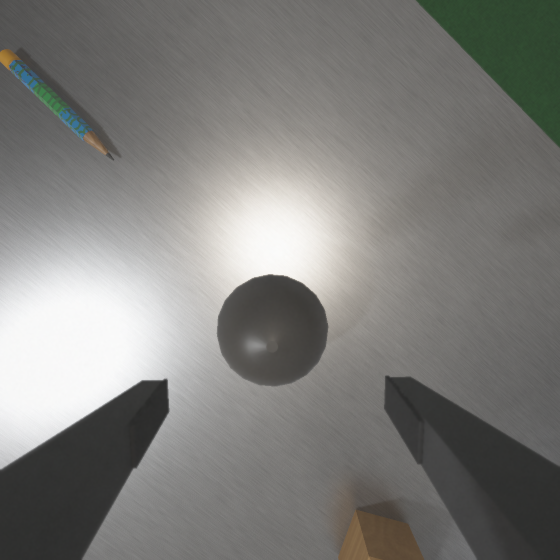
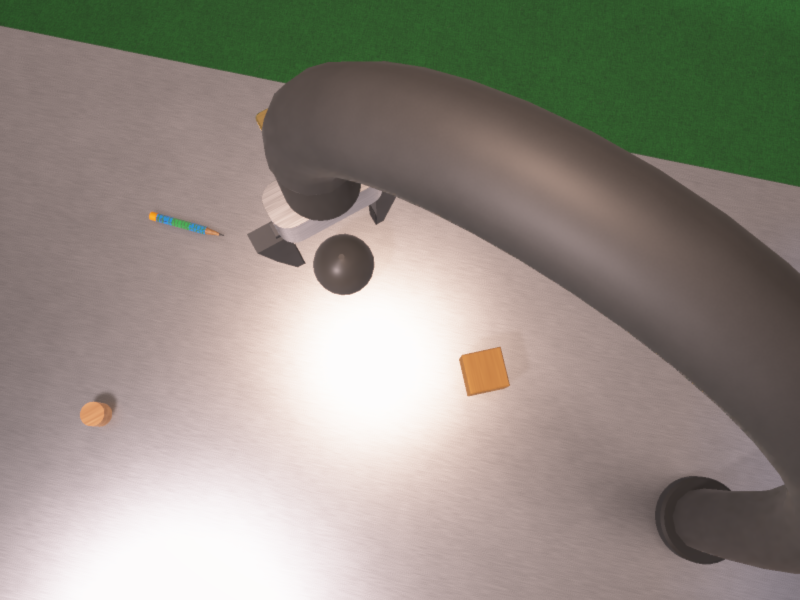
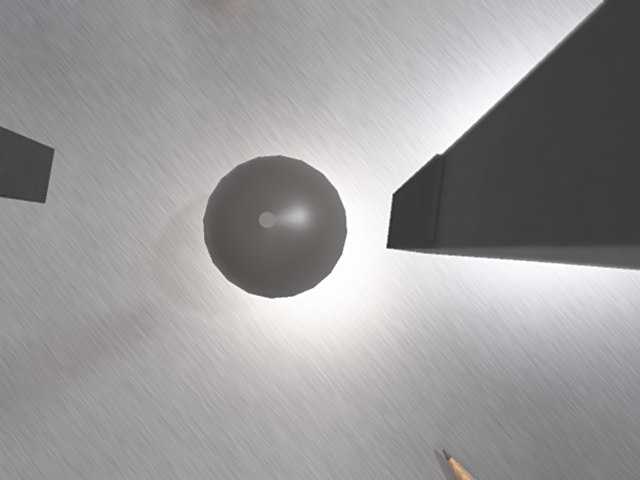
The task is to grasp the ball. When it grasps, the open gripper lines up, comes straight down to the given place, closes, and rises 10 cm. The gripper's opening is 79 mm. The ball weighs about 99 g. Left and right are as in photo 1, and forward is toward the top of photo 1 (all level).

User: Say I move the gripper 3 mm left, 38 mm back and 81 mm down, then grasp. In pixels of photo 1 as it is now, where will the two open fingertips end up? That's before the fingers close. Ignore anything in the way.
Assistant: (205, 394) and (337, 392)

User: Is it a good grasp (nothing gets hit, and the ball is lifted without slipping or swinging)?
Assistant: No

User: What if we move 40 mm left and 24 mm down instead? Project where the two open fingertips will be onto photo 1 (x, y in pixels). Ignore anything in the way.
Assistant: (92, 370) and (276, 367)

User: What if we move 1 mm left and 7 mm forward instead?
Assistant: (164, 377) and (381, 374)

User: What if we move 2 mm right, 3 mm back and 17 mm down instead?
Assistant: (186, 382) and (377, 380)

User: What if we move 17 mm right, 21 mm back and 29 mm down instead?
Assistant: (227, 409) and (401, 407)
